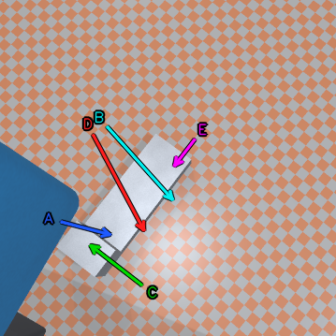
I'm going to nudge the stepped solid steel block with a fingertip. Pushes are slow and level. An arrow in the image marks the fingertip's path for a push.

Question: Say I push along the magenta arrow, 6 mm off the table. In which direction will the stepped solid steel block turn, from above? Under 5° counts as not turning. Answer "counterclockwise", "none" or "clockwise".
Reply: none
